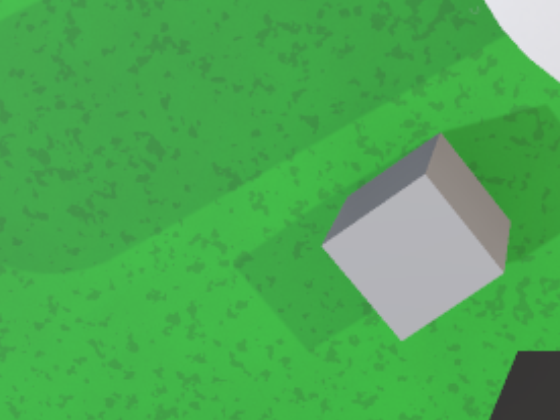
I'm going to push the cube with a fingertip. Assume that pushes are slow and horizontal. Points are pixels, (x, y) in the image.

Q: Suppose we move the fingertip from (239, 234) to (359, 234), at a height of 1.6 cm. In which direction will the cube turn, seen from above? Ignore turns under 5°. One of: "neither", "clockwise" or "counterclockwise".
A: clockwise
